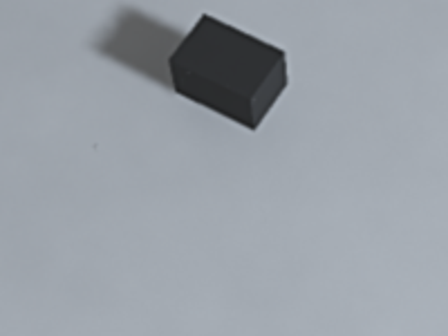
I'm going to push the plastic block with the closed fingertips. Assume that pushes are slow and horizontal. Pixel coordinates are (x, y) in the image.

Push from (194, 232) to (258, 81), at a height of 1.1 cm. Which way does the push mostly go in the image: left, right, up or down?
up

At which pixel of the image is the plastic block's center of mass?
(229, 72)

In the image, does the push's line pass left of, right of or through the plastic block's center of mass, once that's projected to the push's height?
Right of it

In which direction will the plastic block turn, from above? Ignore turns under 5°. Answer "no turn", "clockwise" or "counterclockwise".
counterclockwise
